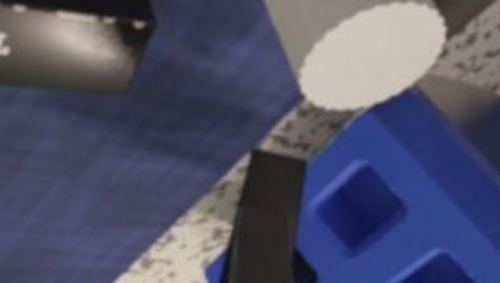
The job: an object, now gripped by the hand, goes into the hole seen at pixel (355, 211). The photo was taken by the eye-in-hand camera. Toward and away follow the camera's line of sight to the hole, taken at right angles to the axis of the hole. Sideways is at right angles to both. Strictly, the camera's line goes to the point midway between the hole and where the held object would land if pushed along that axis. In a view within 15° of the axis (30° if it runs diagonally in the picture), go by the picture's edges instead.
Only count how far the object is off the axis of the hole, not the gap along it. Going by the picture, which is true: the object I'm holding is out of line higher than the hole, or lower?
higher

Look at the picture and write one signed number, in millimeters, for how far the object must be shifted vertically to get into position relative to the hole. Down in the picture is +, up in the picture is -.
+17.7 mm

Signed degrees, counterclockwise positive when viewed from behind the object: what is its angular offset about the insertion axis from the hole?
+22

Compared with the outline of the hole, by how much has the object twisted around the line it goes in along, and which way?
Anticlockwise, 22°.

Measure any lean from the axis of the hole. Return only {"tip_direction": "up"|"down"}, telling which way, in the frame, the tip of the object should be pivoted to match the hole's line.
{"tip_direction": "down"}

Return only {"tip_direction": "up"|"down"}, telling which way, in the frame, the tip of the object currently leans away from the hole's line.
{"tip_direction": "up"}

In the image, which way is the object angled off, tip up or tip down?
Tip up
